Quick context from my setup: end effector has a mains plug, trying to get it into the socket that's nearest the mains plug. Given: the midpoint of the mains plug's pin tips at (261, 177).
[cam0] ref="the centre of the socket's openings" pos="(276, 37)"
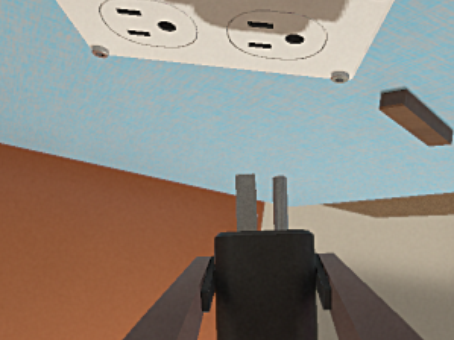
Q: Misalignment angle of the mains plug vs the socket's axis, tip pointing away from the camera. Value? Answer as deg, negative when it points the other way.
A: 1

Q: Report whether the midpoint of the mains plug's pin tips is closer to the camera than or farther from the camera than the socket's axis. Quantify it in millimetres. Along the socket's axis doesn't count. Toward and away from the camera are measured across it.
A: farther, 8.2 mm

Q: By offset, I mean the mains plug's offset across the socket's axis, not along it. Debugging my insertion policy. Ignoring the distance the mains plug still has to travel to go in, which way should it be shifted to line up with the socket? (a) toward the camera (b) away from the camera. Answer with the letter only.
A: a

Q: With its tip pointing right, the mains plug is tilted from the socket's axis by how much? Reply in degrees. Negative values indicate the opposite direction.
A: -10

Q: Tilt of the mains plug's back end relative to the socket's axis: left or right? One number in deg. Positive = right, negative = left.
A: 10

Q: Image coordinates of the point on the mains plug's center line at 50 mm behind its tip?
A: (266, 329)

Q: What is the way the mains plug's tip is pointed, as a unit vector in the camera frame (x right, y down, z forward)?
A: [-0.02, -1.00, 0.08]

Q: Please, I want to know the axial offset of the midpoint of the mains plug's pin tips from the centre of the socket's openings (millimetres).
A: 43.8 mm

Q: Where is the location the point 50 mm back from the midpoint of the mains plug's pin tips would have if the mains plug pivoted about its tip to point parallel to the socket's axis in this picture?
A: (240, 327)

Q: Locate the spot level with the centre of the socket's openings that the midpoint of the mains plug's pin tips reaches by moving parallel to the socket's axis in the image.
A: (279, 50)
